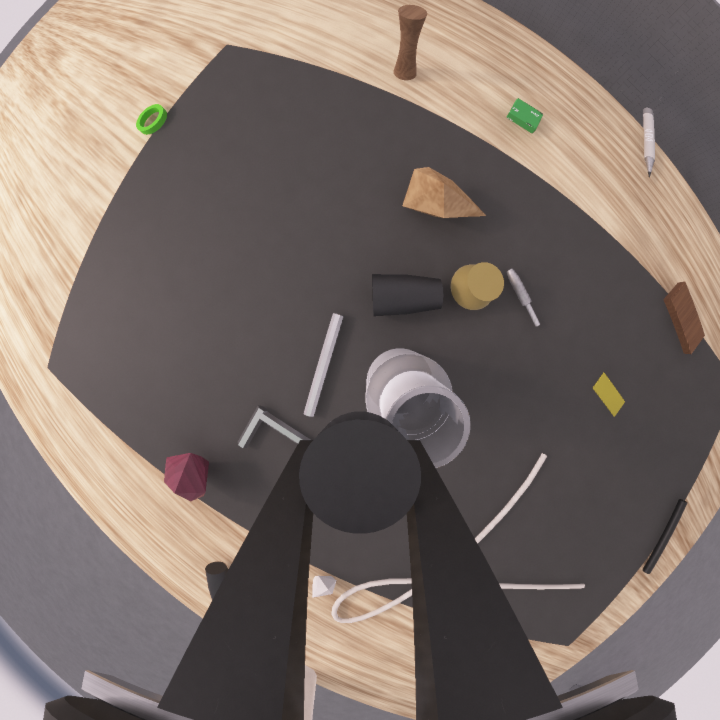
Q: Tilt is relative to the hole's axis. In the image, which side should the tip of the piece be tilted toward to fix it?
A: Right
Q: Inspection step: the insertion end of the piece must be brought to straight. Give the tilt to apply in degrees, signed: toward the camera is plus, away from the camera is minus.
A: 5.8°
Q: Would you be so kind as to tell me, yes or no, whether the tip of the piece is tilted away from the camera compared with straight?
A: Yes
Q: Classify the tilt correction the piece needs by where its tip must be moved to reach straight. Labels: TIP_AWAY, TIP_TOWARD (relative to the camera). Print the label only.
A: TIP_TOWARD
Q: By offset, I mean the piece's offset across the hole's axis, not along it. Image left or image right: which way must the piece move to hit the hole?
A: Image right
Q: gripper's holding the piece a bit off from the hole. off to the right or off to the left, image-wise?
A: to the left
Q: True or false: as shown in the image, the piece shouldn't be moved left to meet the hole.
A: True
